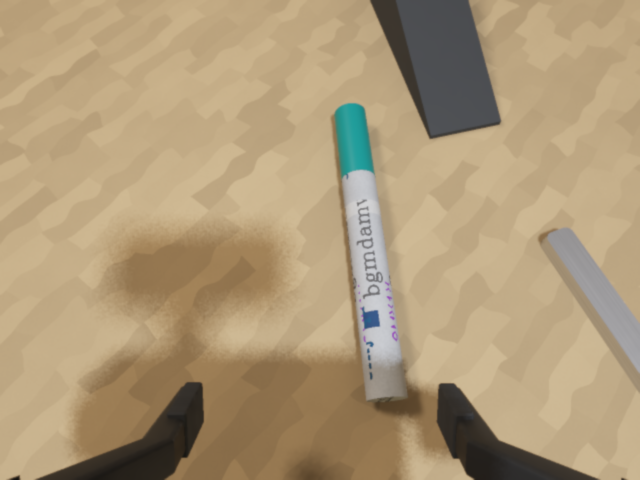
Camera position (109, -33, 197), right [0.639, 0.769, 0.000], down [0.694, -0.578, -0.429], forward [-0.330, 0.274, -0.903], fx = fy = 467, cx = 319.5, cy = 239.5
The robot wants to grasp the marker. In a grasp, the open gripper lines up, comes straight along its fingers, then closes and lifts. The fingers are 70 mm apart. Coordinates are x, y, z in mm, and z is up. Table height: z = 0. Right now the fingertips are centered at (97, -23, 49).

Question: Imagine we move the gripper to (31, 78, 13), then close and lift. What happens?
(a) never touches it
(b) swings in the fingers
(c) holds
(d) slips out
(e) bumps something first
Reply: c

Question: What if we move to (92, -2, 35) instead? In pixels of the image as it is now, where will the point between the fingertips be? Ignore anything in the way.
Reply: (358, 356)

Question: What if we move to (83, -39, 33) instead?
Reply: (256, 406)

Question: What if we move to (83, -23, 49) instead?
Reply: (292, 367)

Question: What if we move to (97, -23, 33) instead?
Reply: (320, 408)

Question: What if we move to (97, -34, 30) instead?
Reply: (294, 431)

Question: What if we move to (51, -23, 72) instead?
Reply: (219, 265)

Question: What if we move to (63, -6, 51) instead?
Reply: (292, 284)
